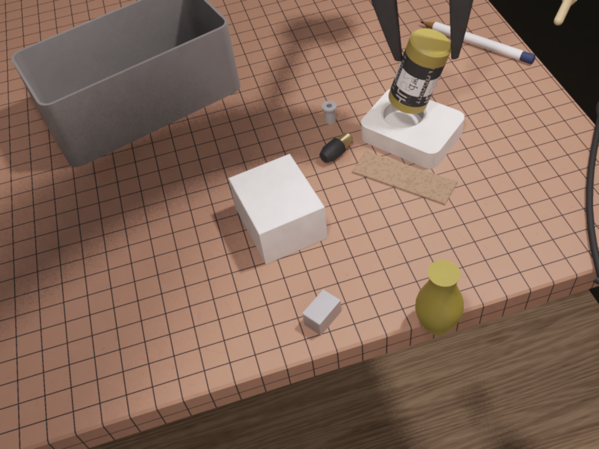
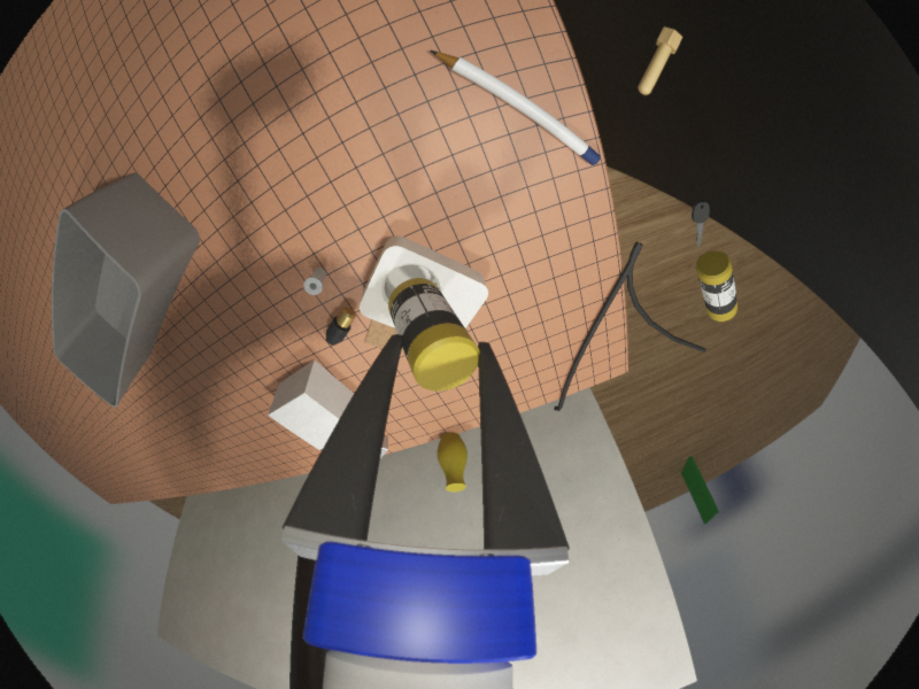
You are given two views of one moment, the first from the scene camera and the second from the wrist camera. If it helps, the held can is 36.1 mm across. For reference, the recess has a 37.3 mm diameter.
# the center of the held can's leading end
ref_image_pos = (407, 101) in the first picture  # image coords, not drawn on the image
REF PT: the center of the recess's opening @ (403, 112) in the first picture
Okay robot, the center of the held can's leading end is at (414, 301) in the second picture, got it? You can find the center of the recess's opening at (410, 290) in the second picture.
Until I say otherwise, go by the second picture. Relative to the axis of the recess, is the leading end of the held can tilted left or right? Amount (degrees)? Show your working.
Leading end at (414, 301)
50 mm back along its center line: (437, 346)
If it were straight, that would be at (413, 350)
The difference has a component of 24.1 px right
At about 1.84 px/mm, that's 24.1 / 1.84 = 13.1 mm
Its tail end leans asin(13.1 / 50) = 15° that way, so its leading end points left
=> Left, 15 degrees

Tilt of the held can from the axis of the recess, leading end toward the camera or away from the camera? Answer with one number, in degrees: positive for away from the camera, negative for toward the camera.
+2
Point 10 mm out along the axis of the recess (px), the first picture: (403, 103)
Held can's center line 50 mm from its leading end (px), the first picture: (424, 57)
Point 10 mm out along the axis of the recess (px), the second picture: (410, 297)
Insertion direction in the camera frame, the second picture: [-0.10, -0.64, 0.76]
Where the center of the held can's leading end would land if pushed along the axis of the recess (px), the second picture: (414, 290)
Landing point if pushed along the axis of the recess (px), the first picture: (406, 112)
